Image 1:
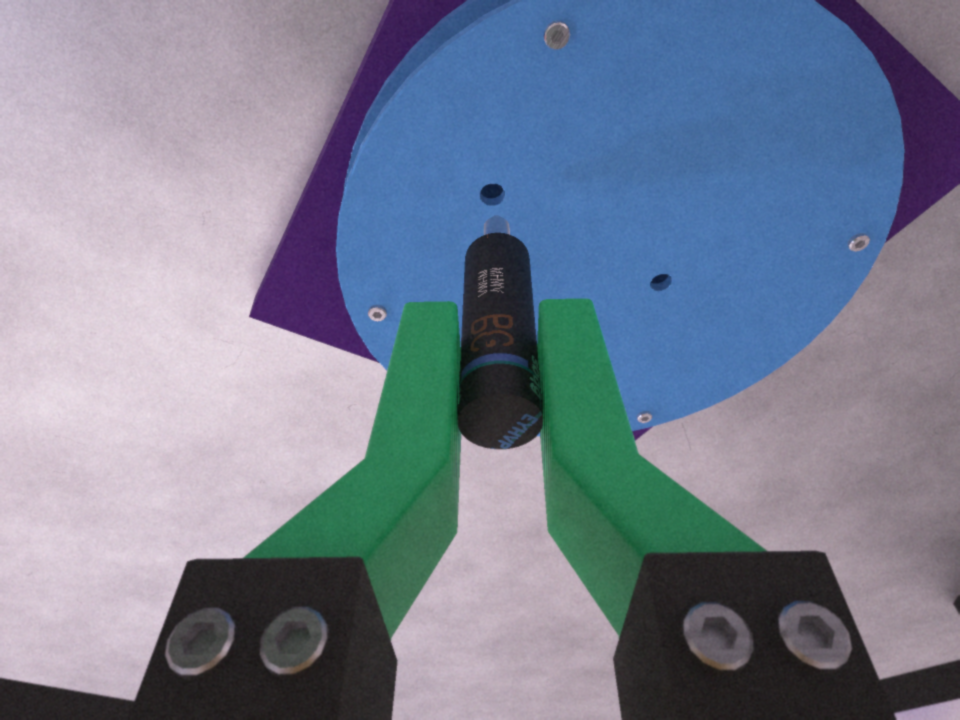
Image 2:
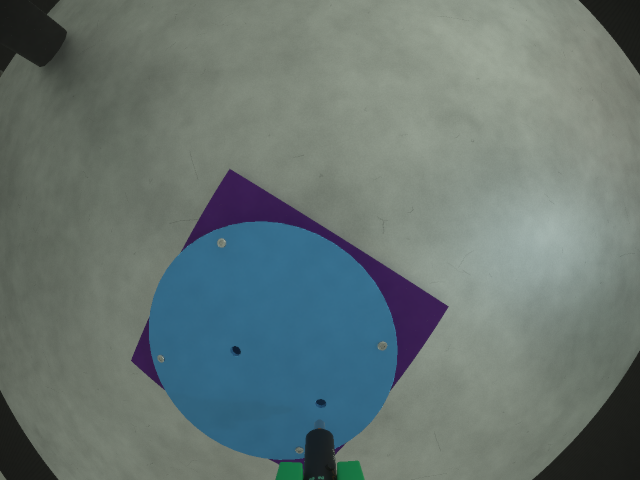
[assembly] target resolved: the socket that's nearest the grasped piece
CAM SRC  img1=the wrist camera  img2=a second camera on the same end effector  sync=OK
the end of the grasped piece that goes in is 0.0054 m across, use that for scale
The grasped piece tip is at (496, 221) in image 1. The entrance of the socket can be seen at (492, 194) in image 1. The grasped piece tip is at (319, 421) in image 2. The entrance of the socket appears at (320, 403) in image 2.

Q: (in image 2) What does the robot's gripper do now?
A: Swing the grasped piece's rear end 4° left, pivoting on its tip. Shift the grasped piece 2.3 mm toward the camera. Then guide it straight in.
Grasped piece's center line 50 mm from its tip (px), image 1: (499, 400)
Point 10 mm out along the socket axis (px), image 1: (495, 219)
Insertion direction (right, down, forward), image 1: [-0.06, -0.72, 0.69]
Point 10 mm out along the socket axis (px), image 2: (319, 413)
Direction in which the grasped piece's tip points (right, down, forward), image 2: [-0.01, 0.00, 1.00]
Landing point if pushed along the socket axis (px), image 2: (321, 407)
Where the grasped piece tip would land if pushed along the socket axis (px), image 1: (491, 185)

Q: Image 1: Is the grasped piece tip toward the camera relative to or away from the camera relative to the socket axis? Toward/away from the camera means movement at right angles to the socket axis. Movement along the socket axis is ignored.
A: Toward

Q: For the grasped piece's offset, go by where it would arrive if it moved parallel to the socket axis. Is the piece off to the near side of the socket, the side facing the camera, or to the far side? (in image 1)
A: near
